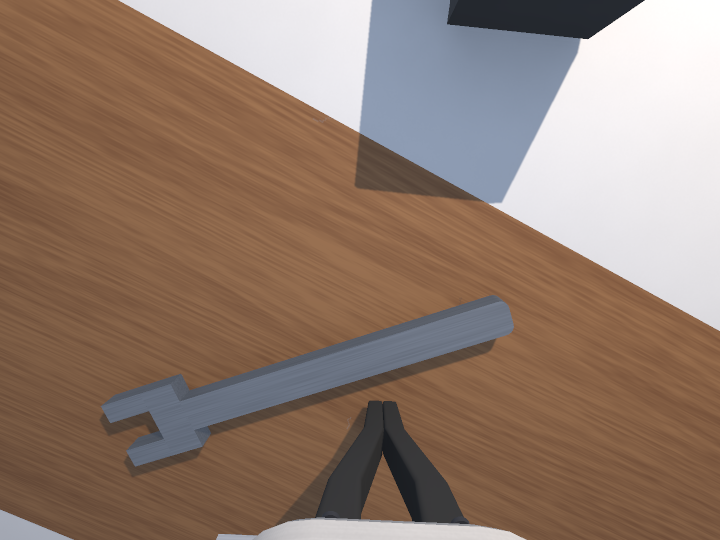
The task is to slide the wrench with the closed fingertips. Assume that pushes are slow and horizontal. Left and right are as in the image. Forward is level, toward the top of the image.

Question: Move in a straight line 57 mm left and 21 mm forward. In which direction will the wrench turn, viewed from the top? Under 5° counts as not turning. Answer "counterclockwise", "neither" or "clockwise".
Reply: neither
